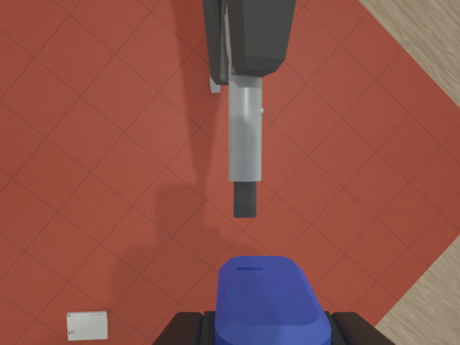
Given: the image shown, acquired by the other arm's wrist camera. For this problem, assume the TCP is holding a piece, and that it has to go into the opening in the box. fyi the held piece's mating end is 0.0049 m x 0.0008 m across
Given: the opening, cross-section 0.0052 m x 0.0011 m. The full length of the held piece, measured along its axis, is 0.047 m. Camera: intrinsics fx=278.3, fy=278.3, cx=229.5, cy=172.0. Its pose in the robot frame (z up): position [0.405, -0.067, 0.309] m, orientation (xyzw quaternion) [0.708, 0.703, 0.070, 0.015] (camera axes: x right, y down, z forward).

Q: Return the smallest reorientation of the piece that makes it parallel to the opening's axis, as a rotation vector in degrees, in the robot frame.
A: [0, 4, 0]
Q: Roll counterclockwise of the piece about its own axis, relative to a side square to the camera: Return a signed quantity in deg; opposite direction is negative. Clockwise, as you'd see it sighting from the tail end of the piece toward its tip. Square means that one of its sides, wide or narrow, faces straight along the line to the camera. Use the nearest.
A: 6
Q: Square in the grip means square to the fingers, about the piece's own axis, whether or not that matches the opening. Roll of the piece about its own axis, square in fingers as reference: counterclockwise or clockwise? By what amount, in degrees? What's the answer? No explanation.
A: Clockwise, 15°
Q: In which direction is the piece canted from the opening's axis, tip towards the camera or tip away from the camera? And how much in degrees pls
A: Towards, 4°
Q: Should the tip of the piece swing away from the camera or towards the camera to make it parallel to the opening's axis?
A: Away
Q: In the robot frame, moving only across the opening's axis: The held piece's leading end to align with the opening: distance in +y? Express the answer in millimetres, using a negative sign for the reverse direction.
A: 0.5
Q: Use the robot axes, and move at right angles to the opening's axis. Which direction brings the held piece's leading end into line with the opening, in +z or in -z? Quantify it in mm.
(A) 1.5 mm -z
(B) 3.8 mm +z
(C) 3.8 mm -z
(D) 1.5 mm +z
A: B
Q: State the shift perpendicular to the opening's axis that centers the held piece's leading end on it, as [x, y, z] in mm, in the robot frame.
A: [0.1, 0.5, 3.8]
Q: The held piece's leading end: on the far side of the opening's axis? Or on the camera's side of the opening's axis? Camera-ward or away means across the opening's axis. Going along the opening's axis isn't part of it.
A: Far side
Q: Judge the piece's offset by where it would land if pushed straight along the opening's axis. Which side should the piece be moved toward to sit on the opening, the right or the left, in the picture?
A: right
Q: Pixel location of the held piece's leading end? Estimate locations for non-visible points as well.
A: [244, 217]
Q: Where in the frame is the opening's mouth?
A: [249, 268]
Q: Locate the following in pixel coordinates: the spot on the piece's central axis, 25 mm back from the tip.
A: [245, 99]
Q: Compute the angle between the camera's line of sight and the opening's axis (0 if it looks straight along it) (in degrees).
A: 62°
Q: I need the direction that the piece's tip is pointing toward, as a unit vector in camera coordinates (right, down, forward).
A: [0.00, 1.00, 0.09]
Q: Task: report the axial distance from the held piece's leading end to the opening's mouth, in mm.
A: 9.9 mm
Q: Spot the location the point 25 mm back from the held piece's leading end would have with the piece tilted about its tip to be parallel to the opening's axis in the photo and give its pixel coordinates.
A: [245, 98]
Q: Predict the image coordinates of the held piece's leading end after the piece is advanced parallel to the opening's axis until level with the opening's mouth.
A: [244, 260]
